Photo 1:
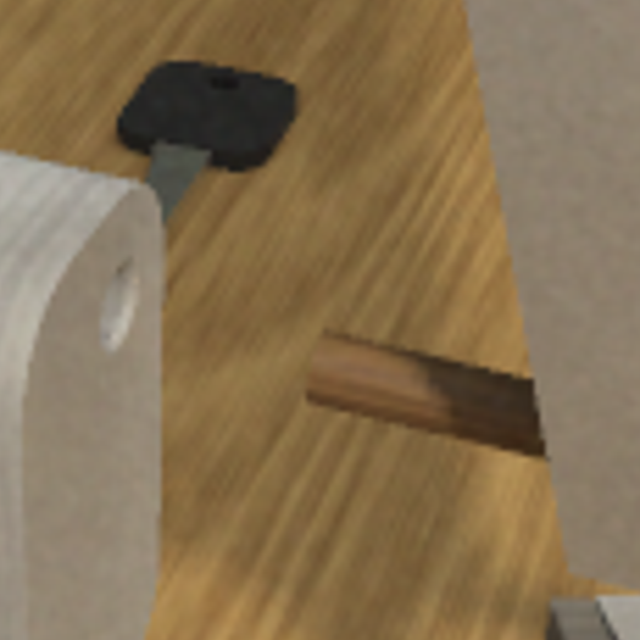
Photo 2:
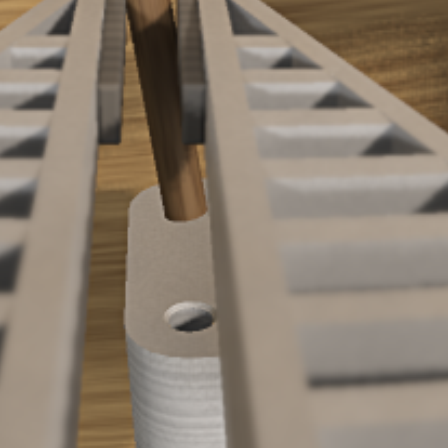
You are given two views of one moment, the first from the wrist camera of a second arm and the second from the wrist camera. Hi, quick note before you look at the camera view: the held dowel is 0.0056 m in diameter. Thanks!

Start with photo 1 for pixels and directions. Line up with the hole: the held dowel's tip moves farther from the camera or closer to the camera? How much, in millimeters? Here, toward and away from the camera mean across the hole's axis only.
0.6 mm closer

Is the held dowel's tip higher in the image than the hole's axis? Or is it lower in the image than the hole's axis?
Lower

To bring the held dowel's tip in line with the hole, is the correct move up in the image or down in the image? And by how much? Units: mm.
0.9 mm up

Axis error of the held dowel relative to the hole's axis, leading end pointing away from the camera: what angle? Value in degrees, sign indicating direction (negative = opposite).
-8.3

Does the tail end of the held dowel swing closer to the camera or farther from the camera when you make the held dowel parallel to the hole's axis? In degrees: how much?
8.3° closer

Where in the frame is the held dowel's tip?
[315, 366]

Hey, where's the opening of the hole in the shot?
[119, 306]

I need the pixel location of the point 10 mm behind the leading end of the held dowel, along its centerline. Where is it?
[447, 397]

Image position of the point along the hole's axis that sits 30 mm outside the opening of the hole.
[500, 397]

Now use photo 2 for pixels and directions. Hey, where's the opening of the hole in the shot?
[190, 316]

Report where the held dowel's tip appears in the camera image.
[186, 212]

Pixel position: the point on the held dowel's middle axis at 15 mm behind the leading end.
[166, 105]

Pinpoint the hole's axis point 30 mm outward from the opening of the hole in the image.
[180, 117]

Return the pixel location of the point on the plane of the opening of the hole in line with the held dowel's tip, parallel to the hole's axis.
[191, 311]

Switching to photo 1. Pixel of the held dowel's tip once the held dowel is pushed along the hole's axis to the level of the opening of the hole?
[118, 318]

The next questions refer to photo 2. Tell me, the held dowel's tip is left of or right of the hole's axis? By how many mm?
0.1 mm right
